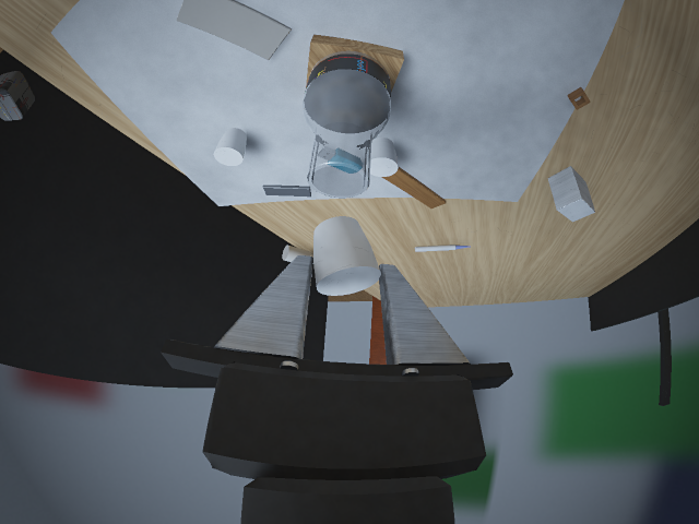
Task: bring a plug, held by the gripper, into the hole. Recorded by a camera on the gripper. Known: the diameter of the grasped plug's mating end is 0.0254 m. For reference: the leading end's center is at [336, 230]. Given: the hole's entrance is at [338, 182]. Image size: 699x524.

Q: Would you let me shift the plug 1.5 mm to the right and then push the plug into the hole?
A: Not yet. That move goes the wrong way. Tilt the plug's rear end 16 deg to the left and 10 deg further from the camera, pivoting on its leading end. Shift the plug 1.5 mm to the left. Then guide it straight in.
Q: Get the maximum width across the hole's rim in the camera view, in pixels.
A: 54 px
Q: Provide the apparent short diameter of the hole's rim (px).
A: 30 px
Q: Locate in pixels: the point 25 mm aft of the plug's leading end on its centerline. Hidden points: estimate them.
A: [348, 280]
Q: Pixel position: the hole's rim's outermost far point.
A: [337, 195]
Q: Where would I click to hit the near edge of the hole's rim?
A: [339, 165]
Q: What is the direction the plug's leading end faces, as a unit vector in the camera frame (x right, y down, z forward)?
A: [-0.22, -0.87, 0.43]
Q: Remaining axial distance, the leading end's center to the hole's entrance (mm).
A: 26.3 mm
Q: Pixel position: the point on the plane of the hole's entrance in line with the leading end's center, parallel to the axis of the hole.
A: [341, 182]
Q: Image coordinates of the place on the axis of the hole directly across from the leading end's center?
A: [333, 230]
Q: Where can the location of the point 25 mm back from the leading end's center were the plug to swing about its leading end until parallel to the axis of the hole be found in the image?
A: [331, 284]
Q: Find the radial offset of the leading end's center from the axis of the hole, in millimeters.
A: 1.5 mm
